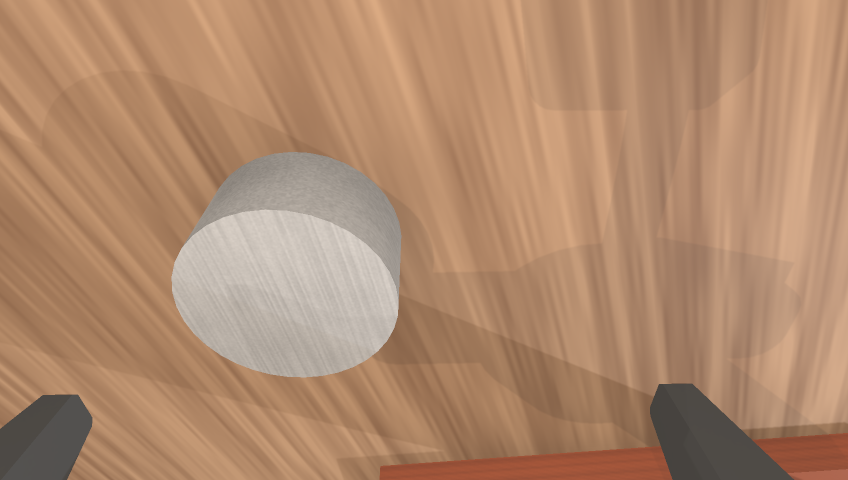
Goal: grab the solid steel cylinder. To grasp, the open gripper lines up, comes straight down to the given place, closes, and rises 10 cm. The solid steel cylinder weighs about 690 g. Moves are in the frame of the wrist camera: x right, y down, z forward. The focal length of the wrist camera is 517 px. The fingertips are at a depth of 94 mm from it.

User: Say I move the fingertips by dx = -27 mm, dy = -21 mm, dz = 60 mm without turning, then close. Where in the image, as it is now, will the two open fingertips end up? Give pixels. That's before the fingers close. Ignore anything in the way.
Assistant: (125, 269) and (472, 263)

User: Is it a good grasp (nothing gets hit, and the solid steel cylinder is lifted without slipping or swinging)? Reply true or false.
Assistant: true

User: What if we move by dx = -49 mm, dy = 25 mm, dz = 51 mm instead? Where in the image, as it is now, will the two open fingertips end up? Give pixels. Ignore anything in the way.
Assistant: (29, 435) and (397, 428)

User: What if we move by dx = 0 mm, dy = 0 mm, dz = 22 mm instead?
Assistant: (149, 375) and (611, 367)

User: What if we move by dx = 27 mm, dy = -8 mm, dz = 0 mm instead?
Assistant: (236, 360) and (804, 350)

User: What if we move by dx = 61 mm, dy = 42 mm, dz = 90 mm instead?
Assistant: (423, 443) and (713, 438)

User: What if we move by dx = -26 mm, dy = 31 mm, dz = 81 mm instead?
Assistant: (164, 420) and (470, 415)
